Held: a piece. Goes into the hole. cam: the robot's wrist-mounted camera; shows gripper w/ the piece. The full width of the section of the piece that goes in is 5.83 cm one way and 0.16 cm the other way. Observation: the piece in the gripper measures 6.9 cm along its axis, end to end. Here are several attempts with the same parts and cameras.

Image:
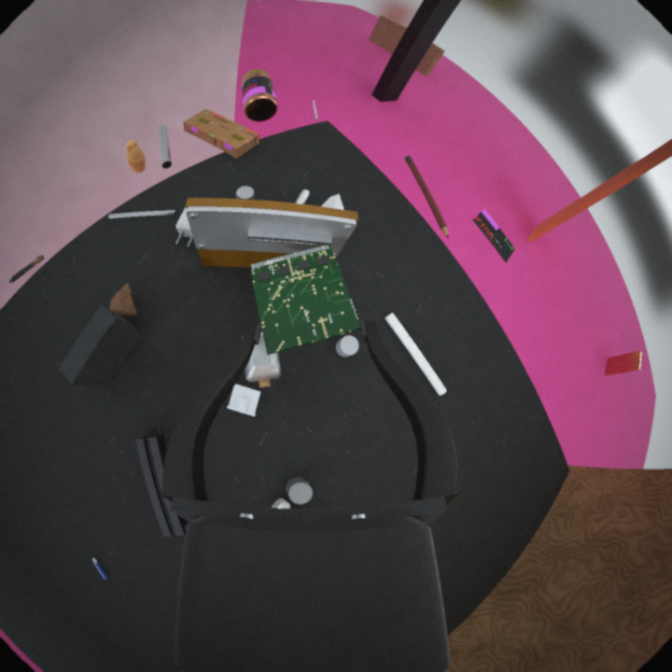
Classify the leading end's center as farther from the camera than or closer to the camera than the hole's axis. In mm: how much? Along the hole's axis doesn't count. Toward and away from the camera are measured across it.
4.4 mm closer
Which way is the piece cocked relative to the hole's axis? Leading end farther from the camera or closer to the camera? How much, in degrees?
13° farther
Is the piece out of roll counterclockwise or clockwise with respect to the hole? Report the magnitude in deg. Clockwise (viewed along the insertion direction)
15° counterclockwise
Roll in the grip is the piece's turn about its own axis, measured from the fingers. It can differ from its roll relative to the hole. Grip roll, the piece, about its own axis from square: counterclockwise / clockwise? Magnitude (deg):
1° counterclockwise
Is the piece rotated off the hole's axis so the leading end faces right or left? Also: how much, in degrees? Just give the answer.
13° left
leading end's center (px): x=290, y=254
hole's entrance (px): x=289, y=241
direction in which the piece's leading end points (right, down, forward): [-0.29, -0.88, 0.37]
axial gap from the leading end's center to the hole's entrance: 13.9 mm

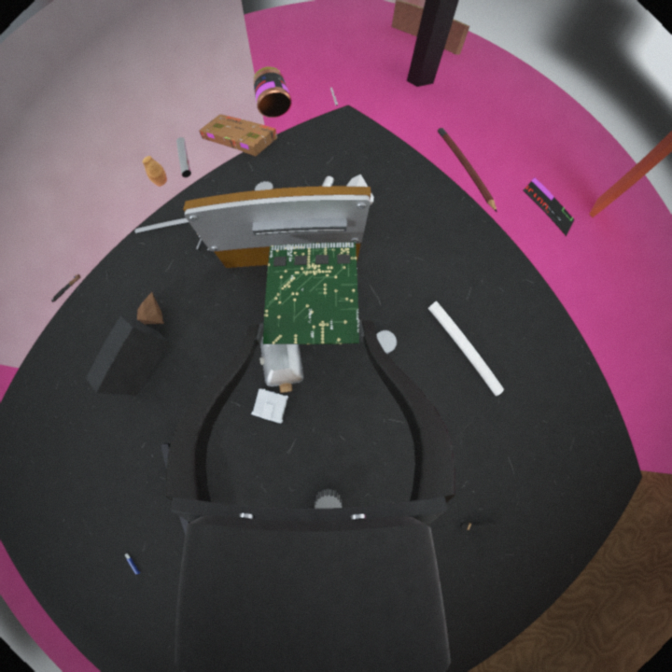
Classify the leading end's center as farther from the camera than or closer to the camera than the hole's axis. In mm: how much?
6.7 mm farther
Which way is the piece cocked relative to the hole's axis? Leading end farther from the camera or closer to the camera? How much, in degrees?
1° farther
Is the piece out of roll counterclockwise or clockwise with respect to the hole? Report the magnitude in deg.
3° counterclockwise
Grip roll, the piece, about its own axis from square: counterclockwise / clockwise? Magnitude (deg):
3° counterclockwise
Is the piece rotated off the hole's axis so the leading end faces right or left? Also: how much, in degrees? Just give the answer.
2° right
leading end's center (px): x=312, y=243
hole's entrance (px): x=299, y=230
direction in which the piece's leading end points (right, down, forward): [-0.01, -0.97, 0.23]
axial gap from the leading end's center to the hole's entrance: 6.8 mm

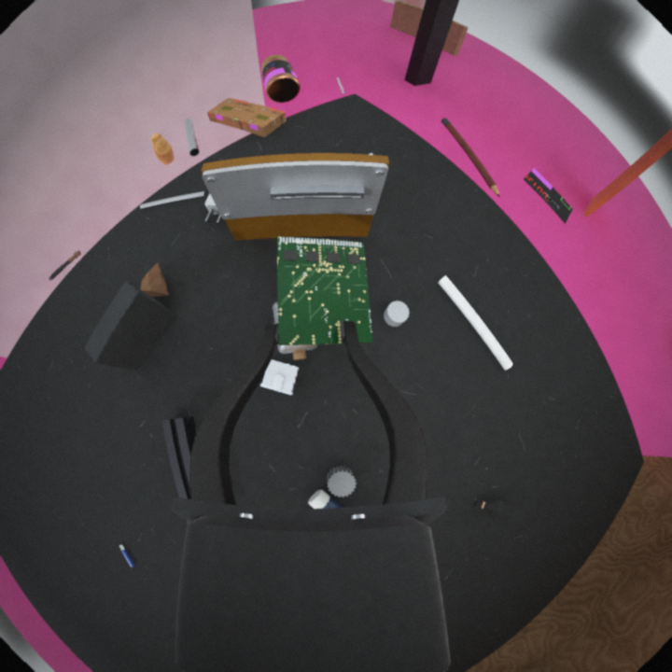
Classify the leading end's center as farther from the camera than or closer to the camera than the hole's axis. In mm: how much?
10.8 mm farther
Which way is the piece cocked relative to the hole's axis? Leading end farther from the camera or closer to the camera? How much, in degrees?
5° closer
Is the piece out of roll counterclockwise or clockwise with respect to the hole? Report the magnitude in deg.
14° clockwise
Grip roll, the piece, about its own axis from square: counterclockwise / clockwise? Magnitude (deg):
15° clockwise
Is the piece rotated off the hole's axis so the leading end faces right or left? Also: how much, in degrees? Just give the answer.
2° left
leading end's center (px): x=321, y=239
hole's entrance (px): x=317, y=195
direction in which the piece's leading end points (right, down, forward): [-0.06, -0.99, 0.12]
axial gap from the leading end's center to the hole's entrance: 29.5 mm

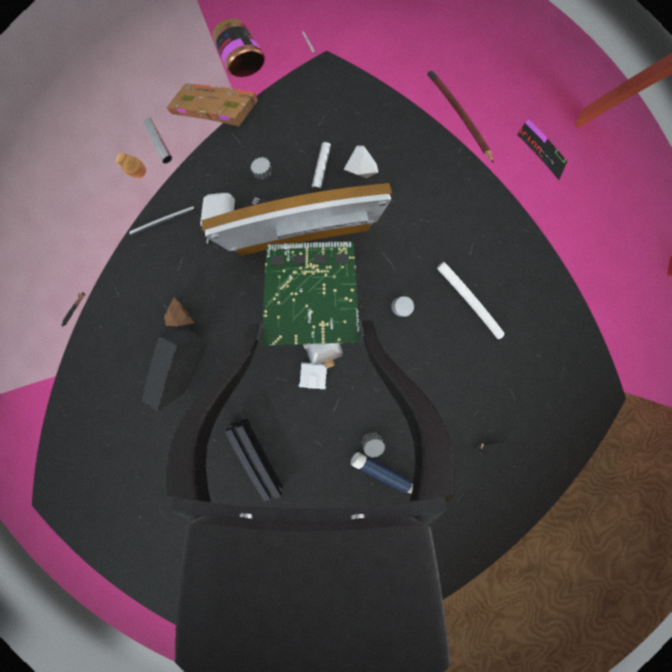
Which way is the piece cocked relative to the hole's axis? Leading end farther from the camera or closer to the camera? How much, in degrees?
18° farther
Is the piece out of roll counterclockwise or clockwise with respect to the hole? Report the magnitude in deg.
0°
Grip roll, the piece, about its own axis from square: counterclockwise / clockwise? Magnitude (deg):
0°
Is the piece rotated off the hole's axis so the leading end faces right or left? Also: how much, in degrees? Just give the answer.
9° right
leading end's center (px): x=309, y=243
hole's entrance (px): x=323, y=228
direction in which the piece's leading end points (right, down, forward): [-0.04, -0.98, 0.21]
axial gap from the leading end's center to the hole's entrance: 9.0 mm
